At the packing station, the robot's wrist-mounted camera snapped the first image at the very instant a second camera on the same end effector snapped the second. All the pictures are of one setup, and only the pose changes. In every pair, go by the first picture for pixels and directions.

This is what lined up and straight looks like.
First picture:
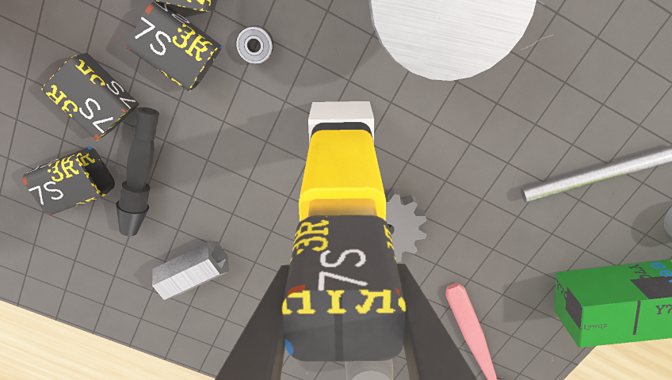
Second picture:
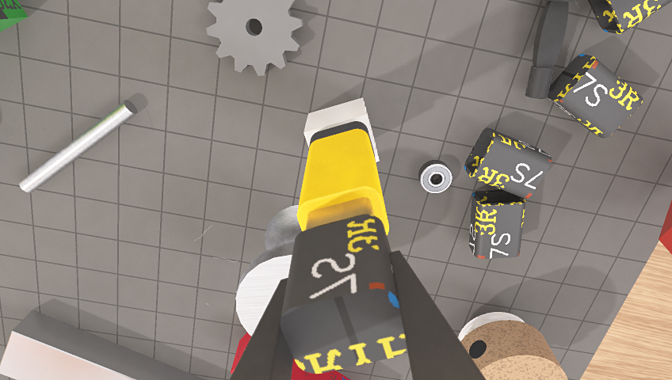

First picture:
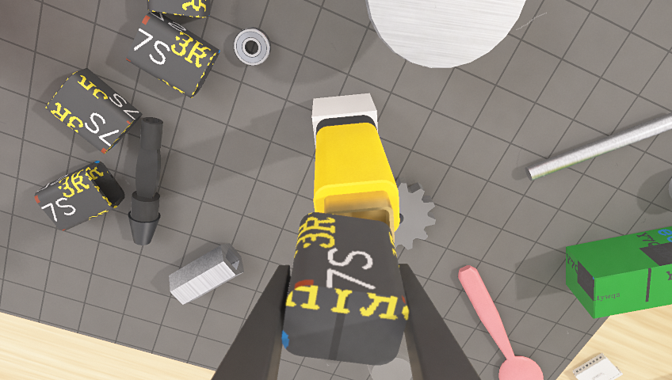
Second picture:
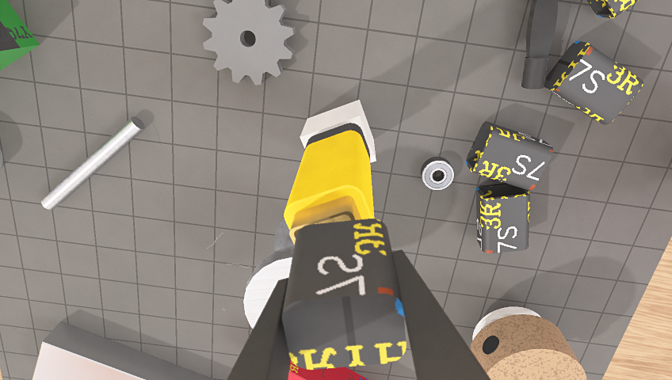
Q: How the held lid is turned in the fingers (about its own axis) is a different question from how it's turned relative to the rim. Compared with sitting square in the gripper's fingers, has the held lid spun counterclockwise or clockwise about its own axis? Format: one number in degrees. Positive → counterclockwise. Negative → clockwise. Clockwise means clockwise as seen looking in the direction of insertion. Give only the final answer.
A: -10
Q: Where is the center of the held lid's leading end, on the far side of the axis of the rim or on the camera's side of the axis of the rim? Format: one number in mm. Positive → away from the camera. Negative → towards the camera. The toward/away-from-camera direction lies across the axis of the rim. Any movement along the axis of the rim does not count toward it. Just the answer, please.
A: -0.6
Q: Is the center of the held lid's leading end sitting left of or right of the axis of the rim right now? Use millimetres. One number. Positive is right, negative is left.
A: -4.9
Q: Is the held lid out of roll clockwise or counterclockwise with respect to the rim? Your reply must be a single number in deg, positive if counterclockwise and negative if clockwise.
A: -14
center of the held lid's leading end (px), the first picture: [343, 245]

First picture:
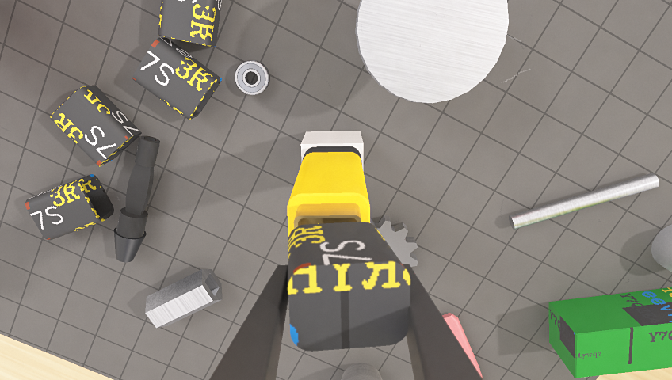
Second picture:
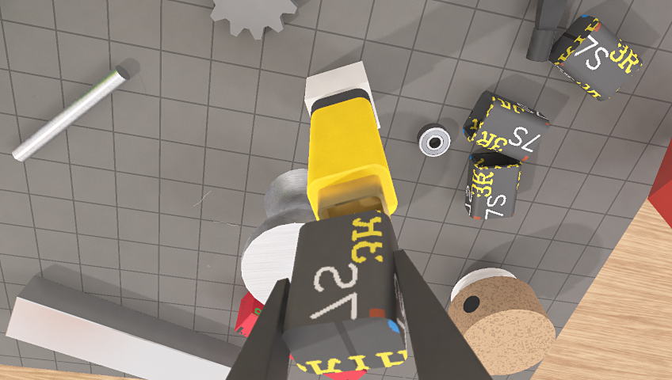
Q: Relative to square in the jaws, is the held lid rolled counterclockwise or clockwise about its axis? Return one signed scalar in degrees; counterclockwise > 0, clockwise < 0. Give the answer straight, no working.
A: 0
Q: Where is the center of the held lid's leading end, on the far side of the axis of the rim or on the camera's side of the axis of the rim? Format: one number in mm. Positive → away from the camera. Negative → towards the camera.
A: +0.8
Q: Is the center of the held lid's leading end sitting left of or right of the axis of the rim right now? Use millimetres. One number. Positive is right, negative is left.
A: +2.0
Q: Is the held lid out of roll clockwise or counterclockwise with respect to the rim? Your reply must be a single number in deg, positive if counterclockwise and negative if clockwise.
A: 0
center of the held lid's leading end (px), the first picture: [334, 255]

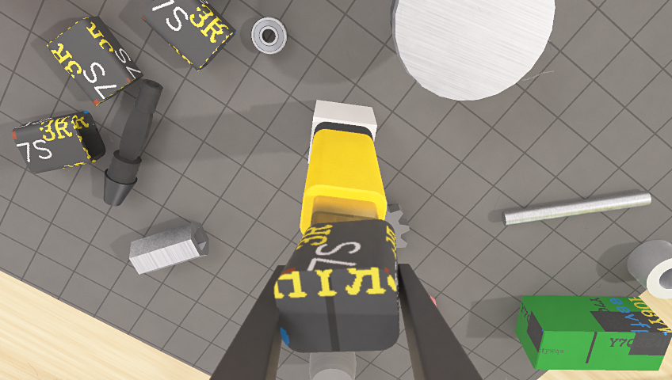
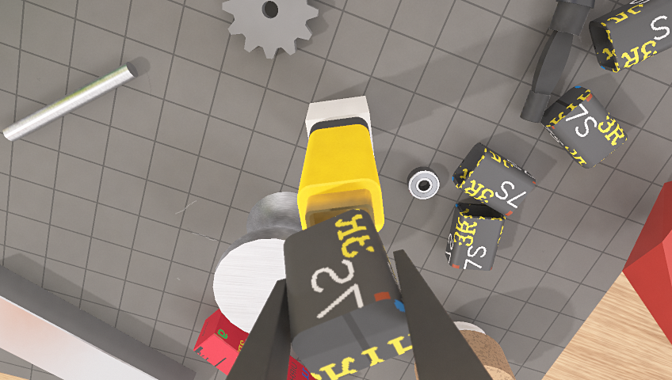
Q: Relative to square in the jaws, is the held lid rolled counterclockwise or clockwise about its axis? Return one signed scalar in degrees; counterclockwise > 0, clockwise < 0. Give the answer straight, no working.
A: +5
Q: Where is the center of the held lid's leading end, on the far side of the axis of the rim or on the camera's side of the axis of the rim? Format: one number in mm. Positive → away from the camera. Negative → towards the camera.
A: +0.4
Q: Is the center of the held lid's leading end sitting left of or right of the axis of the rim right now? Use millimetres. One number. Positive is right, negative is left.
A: +1.9
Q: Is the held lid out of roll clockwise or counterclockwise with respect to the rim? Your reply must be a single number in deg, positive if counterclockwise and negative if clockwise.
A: +15
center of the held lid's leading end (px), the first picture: [350, 253]

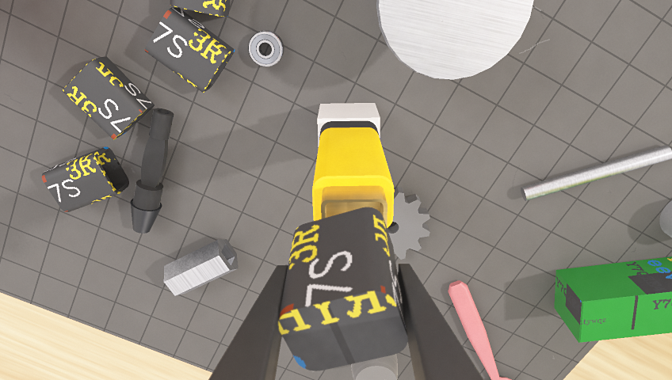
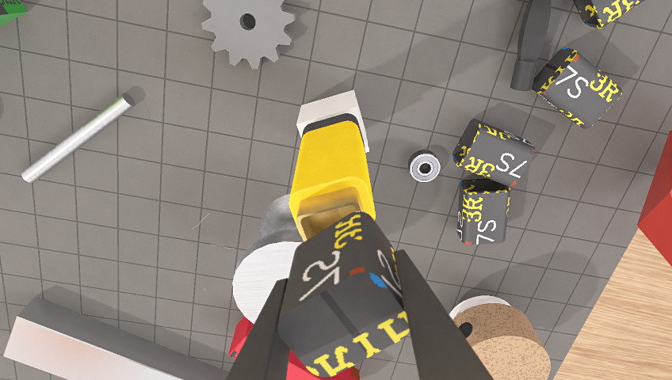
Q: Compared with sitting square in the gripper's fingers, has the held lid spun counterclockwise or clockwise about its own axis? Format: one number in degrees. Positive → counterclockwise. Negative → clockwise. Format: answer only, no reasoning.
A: +18
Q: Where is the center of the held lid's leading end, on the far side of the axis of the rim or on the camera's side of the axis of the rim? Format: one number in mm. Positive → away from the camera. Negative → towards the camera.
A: -0.6
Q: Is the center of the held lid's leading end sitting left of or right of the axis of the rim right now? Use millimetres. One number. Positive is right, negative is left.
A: -3.1
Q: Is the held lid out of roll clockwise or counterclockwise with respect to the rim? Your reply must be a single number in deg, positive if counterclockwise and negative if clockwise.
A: +18
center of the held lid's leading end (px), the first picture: [343, 242]

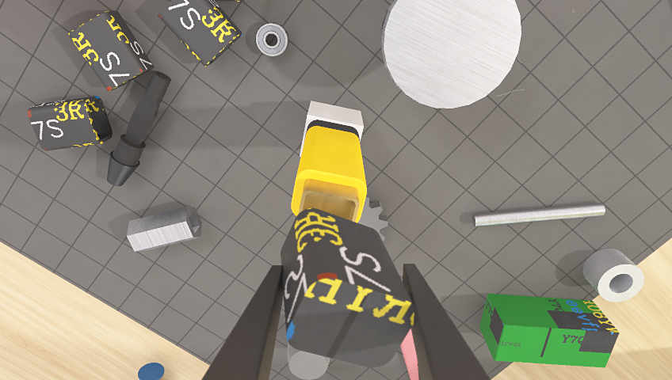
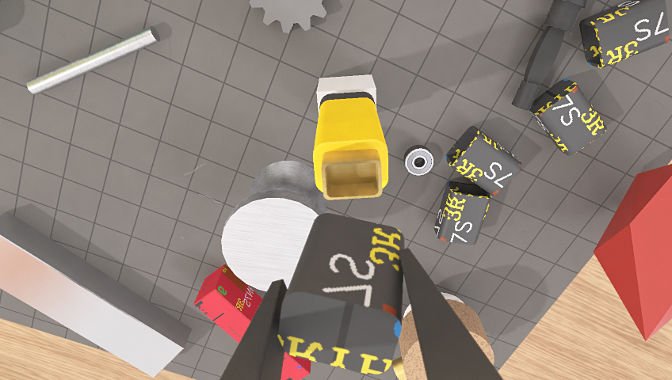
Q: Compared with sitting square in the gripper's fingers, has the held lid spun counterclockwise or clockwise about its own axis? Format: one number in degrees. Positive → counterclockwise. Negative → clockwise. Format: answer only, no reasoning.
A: -26
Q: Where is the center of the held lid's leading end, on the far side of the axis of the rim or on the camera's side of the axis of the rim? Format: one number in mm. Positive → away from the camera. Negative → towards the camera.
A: -5.2
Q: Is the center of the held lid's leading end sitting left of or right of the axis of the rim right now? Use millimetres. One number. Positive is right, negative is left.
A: +1.1
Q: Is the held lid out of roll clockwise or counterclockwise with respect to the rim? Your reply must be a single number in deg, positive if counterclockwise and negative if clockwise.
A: -13
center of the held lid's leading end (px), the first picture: [330, 246]
